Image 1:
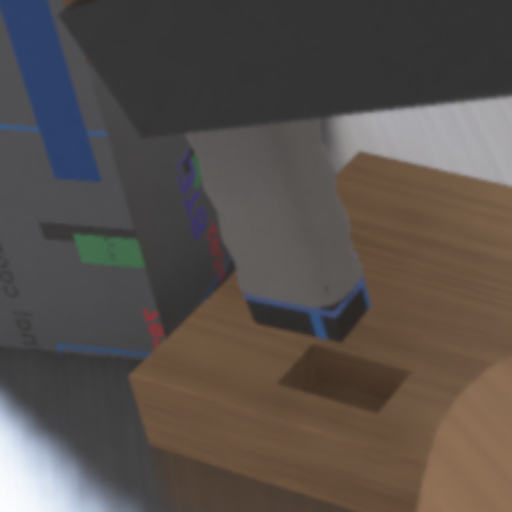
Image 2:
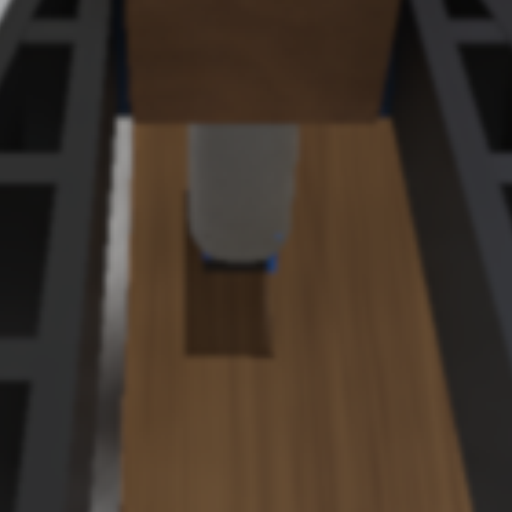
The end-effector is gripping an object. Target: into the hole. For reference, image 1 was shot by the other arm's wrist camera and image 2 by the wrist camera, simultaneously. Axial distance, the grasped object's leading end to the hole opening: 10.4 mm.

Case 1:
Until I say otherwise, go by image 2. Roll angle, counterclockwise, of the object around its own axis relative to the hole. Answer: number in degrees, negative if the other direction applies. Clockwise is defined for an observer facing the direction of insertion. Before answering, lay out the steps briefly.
Across its leading end, its midline runs from (204, 203) to (269, 203)
Matched to the hole, that would run from (204, 203) to (269, 203)
So it's rolled about 0°
Answer: 0
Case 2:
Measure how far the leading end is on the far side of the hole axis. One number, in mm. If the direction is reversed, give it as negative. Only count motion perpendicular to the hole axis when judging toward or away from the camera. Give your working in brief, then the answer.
Image 2: leading end at (236, 203), hole at (227, 270)
Image 1: leading end at (313, 316), hole at (344, 377)
Let g be the gap along the axis, d the offset away from image 2's camera, and s the offset to the right in image 2
s ≈ -0.6 mm
In image 2 it looks 7.1 mm out along the axis: 0.3 g + 0.95 d + 0.01 s = 7.1
In image 1 it looks 10.0 mm out along the axis: 0.78 g + 0.5 d + 0.38 s = 10.0
Solving: g = 10.4 mm, d = 4.2 mm
Answer: 4.2
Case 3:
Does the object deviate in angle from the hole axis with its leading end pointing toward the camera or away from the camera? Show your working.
Leading end at (236, 203)
30 mm back along its center line: (243, 80)
If it were straight, that would be at (259, 100)
The difference has a component of 15.5 px away from the camera
At about 9.1 px/mm, that's 15.5 / 9.1 = 1.7 mm
Its tail end leans asin(1.7 / 30) = 3° that way, so its leading end points toward the camera
Answer: toward
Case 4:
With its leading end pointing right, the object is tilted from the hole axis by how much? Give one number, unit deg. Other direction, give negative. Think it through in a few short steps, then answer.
Leading end at (236, 203)
30 mm back along its center line: (243, 80)
If it were straight, that would be at (259, 100)
The difference has a component of 20.0 px left
At about 9.09 px/mm, that's 20.0 / 9.09 = 2.2 mm
Its tail end leans asin(2.2 / 30) = 4° that way, so its leading end points right
Answer: 4
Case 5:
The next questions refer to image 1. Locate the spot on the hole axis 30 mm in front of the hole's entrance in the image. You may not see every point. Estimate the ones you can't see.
(315, 216)
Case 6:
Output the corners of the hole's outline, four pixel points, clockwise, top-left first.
(312, 343), (412, 371), (377, 413), (276, 383)
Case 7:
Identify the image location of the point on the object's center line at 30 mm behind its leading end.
(260, 149)
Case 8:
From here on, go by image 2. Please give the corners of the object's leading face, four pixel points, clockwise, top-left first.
(203, 140), (266, 140), (273, 272), (205, 272)
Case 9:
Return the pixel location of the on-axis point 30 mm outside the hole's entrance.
(247, 179)
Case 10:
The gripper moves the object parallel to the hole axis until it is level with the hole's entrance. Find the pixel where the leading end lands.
(230, 233)
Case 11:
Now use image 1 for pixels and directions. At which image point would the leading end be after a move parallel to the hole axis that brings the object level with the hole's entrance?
(323, 369)
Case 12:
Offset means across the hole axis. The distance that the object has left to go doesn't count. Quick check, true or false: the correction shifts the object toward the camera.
True
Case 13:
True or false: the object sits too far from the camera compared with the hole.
True
